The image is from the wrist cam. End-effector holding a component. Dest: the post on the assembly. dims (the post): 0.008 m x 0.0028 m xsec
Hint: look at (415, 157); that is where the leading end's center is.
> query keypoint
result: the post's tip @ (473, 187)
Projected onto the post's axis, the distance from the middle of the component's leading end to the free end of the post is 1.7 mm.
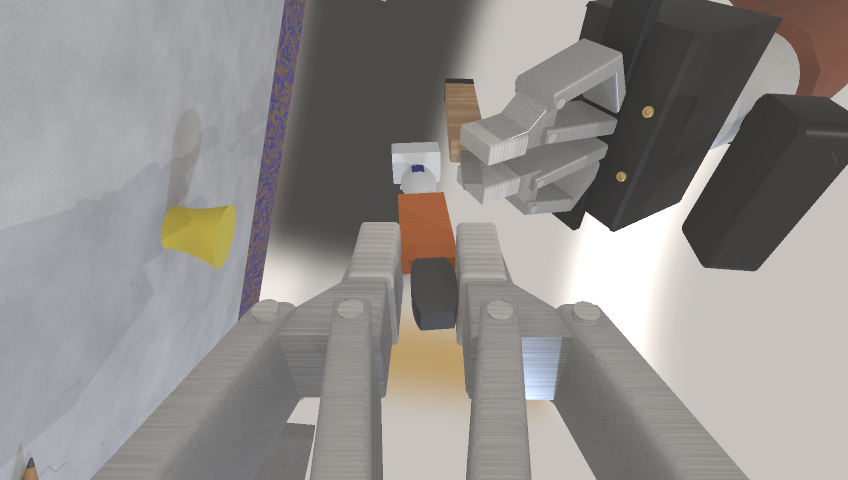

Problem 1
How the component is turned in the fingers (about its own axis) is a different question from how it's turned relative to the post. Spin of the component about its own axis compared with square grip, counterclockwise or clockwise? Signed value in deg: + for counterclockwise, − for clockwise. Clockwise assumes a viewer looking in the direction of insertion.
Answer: 0

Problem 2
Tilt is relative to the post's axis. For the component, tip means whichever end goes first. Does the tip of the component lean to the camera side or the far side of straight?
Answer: It leans to the far side, by 5°.

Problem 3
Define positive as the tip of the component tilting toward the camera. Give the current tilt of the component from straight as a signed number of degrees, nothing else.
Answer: -5

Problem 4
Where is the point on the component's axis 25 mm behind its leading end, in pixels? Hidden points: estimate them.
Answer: (419, 190)

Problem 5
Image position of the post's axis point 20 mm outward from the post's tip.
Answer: (478, 219)

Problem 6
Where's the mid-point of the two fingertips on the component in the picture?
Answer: (428, 257)

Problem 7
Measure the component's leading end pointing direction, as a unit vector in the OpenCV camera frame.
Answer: [-0.09, -0.61, 0.79]

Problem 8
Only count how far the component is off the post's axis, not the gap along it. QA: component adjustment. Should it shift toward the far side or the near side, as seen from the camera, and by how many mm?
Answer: Far side, 17.1 mm

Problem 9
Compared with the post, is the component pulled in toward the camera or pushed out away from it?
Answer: Pulled in

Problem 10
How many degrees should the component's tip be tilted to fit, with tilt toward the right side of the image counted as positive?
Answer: 5°

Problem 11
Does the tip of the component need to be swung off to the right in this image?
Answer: Yes.

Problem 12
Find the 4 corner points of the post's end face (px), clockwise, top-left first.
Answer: (465, 186), (482, 186), (481, 189), (465, 189)

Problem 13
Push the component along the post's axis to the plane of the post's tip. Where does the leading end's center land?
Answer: (415, 155)
